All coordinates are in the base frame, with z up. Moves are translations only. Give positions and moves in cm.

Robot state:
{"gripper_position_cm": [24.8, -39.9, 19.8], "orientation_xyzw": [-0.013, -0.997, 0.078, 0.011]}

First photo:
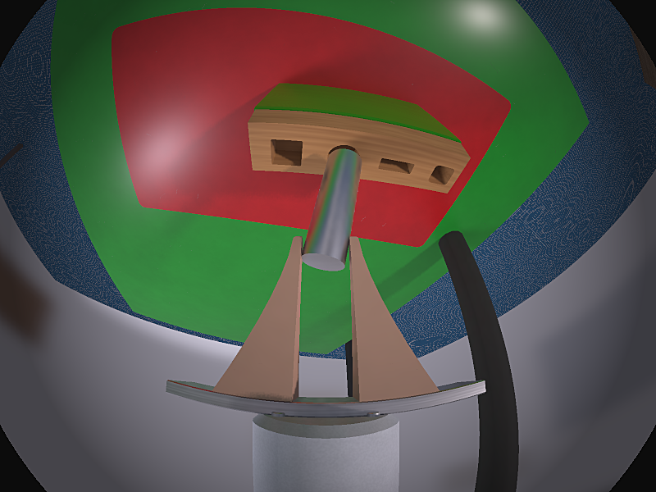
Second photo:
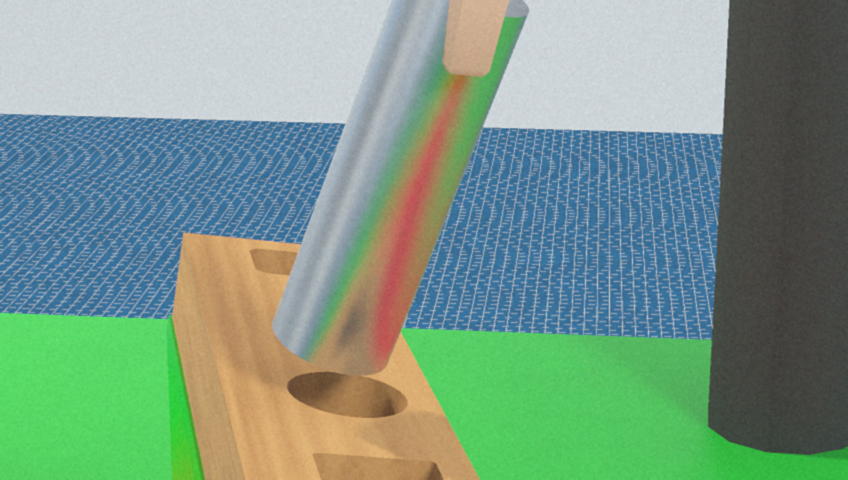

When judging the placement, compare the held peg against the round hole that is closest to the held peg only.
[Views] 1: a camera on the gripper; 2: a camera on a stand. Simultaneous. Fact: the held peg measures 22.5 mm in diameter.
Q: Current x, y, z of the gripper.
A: [24.8, -39.9, 19.8]
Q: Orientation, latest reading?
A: [-0.013, -0.997, 0.078, 0.011]
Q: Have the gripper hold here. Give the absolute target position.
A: [24.8, -39.9, 19.8]
